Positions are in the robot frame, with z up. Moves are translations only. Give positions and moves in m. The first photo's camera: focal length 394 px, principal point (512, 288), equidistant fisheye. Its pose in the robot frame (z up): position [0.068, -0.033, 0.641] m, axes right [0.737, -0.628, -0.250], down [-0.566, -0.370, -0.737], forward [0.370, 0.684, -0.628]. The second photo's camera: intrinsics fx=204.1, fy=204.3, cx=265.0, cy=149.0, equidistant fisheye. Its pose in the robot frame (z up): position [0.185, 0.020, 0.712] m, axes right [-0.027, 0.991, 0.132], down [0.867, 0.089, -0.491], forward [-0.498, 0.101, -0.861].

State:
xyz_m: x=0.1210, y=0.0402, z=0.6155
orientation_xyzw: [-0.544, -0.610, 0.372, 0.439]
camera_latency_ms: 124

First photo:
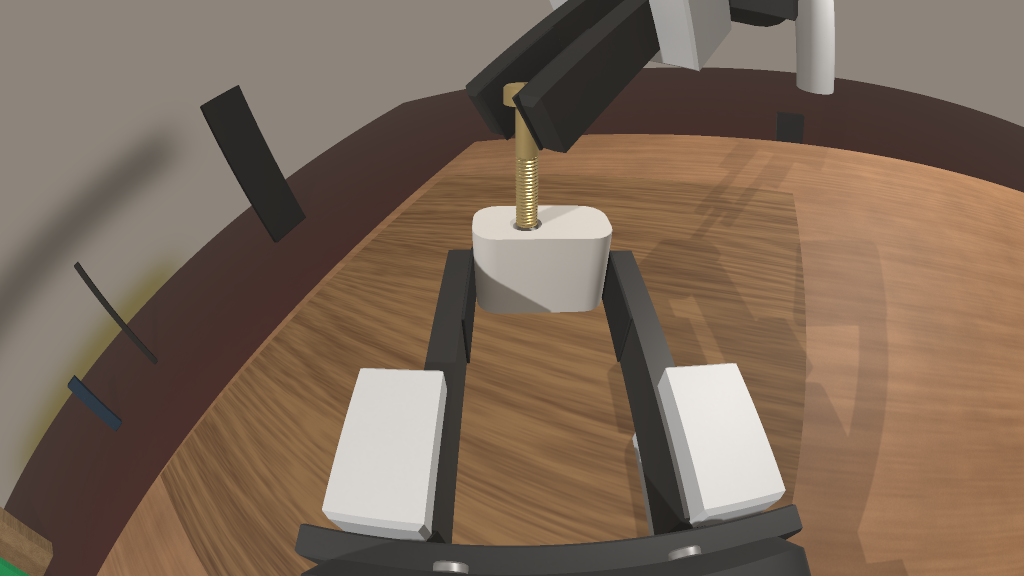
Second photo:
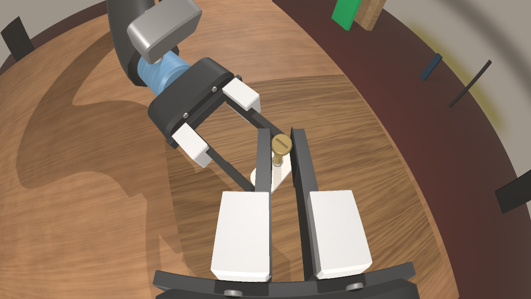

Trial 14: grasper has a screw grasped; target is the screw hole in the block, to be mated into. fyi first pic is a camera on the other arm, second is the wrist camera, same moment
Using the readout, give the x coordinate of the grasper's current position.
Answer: 0.1210
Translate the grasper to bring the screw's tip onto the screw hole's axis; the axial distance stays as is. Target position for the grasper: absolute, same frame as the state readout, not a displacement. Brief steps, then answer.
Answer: Now at x=0.1210, y=0.0402, z=0.6155
Move by x=0.0002, y=0.0005, z=0.0000
x: 0.1210 + 0.0002 = 0.1212
y: 0.0402 + 0.0005 = 0.0407
z: 0.6155 + 0.0000 = 0.6155
So: x=0.1212, y=0.0407, z=0.6155
